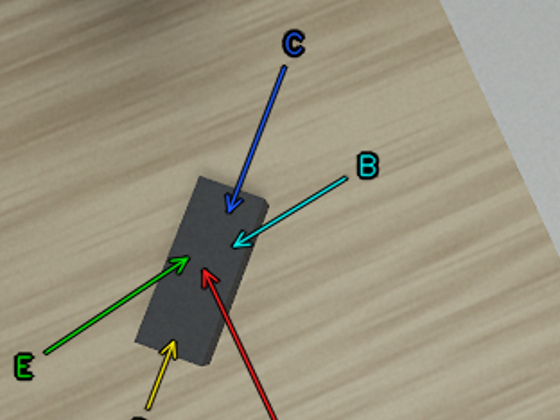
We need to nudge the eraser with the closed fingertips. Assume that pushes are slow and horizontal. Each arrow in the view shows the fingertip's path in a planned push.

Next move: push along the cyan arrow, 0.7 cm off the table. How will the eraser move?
It slides, and turns counterclockwise by about 20° (seen from above).
